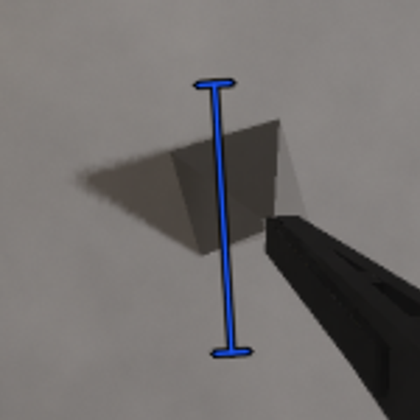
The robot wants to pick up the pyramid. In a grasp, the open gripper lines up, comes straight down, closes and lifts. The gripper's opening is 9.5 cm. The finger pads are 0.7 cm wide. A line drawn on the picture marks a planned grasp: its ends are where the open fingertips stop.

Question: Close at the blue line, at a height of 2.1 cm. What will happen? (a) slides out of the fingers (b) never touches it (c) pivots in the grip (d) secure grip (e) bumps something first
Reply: a
